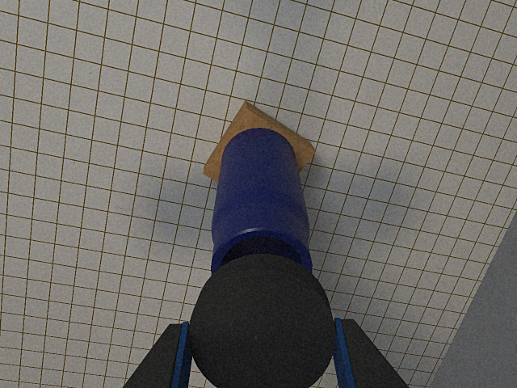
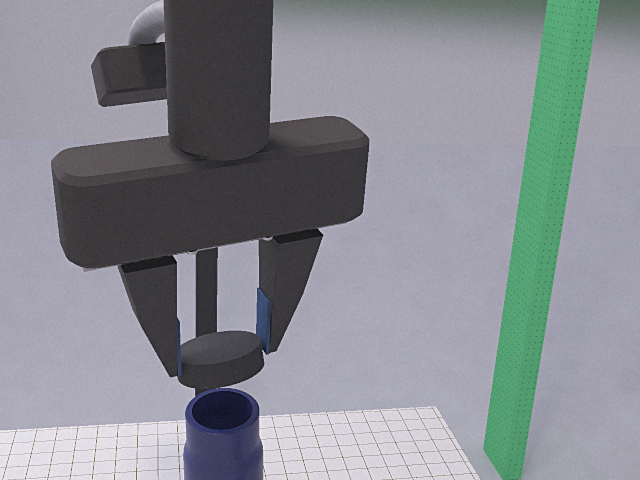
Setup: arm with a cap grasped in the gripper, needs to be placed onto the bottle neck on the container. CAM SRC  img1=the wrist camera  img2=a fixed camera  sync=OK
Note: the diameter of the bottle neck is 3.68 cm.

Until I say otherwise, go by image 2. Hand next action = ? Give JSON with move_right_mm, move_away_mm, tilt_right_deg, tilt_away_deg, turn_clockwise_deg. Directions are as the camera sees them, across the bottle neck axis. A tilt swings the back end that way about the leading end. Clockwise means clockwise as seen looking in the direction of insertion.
{"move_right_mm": 0.2, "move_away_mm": -0.5, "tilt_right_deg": 8, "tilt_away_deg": -14, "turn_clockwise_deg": 0}
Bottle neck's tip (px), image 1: (261, 271)
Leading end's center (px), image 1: (263, 317)
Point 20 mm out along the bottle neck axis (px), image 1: (262, 310)
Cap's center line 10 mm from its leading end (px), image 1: (261, 333)
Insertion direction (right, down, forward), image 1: [-0.03, -0.47, 0.88]
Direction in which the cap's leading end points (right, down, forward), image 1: [0.03, -0.21, 0.98]
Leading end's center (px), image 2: (221, 370)
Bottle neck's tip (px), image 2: (222, 409)
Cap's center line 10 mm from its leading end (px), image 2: (218, 351)
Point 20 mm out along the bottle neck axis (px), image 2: (221, 376)
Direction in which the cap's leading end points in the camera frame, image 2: [0.13, 0.96, 0.24]
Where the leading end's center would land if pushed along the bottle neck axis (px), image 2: (222, 409)
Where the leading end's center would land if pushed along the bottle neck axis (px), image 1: (261, 270)
